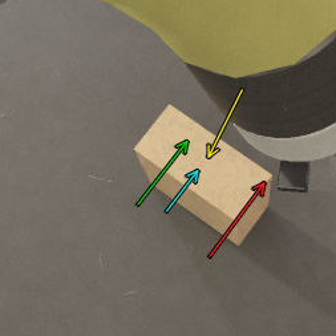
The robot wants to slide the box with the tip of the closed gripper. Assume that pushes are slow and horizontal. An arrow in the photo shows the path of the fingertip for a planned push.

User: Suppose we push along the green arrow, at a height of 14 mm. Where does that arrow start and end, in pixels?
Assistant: From (137, 204) to (187, 141)

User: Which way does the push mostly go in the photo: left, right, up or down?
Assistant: up

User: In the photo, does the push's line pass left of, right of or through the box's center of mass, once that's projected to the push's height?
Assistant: Left of it

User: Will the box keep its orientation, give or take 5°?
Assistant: No
